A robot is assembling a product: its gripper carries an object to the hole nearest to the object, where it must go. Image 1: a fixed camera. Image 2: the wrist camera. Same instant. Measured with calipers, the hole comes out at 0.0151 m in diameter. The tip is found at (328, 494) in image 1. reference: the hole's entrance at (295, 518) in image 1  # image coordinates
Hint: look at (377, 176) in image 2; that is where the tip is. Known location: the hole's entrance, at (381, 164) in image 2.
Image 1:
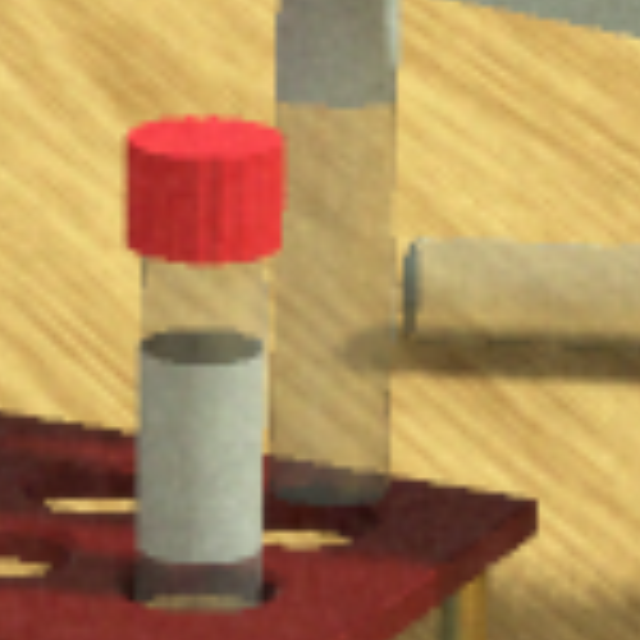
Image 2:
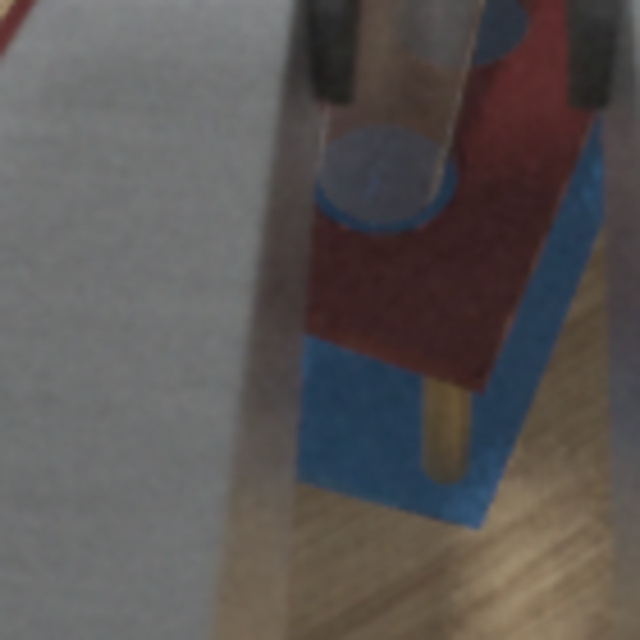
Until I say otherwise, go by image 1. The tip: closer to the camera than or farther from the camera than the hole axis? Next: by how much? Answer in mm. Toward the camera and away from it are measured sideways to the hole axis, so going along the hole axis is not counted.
closer, 0.5 mm
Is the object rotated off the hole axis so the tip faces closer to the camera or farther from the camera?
closer
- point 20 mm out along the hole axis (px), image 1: (299, 325)
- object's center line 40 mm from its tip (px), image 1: (336, 95)
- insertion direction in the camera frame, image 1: [-0.01, 0.98, 0.20]
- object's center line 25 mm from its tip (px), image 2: (408, 13)
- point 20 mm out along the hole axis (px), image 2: (376, 39)
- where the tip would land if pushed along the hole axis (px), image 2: (378, 191)
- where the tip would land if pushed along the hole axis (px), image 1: (327, 520)
